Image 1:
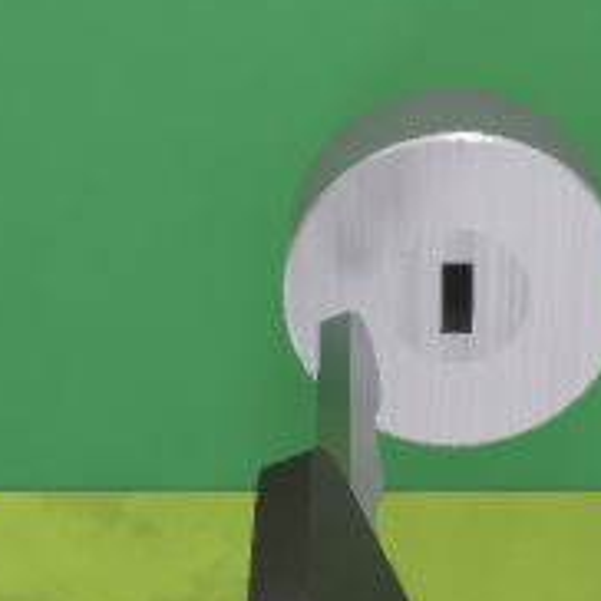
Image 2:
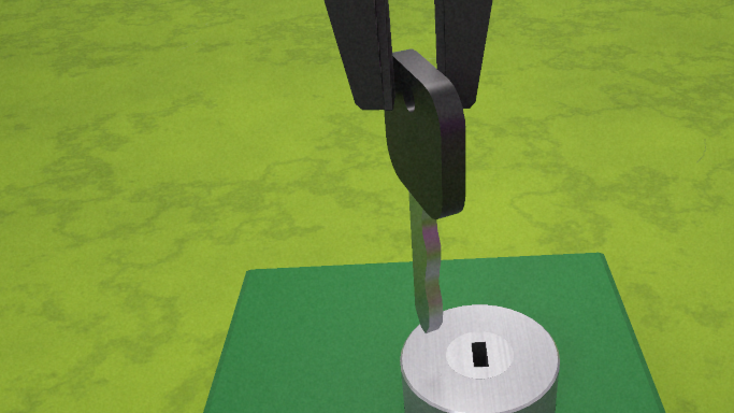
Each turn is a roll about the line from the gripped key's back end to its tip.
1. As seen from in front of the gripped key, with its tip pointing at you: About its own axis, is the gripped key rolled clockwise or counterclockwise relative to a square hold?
Clockwise

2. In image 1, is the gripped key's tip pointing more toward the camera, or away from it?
Away

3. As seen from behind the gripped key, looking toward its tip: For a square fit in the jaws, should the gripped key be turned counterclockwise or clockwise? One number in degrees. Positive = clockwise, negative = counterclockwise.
26
